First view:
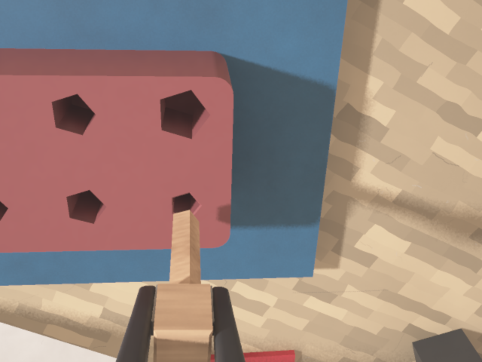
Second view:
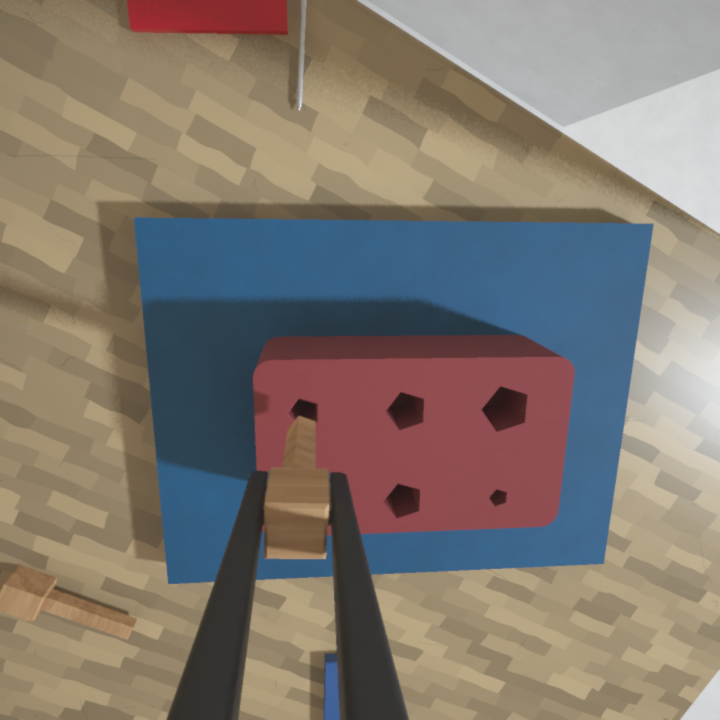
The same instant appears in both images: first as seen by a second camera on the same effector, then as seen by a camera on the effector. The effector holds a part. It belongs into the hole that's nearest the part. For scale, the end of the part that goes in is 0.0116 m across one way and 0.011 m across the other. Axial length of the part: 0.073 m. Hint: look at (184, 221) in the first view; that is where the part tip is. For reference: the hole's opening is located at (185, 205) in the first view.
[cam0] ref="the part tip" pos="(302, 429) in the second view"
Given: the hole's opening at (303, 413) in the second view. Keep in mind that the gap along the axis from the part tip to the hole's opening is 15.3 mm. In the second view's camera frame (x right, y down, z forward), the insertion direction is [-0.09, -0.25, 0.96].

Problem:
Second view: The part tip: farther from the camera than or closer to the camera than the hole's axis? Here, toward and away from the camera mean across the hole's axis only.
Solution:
farther
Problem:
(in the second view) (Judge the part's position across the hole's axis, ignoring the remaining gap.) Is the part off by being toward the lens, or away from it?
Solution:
Away from the lens, 1.2 mm.
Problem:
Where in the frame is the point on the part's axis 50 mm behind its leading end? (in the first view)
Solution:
(183, 300)
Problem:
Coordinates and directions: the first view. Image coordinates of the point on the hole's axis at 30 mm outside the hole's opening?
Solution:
(184, 243)
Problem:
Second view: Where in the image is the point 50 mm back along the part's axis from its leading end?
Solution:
(298, 490)
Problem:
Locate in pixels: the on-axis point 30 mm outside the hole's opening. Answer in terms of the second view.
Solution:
(302, 441)
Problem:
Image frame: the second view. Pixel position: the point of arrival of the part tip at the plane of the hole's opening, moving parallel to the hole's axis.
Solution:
(303, 415)
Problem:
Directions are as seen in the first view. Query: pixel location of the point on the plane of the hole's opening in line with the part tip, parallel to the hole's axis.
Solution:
(185, 203)
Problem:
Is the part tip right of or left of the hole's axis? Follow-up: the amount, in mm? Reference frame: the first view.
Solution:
0.0 mm
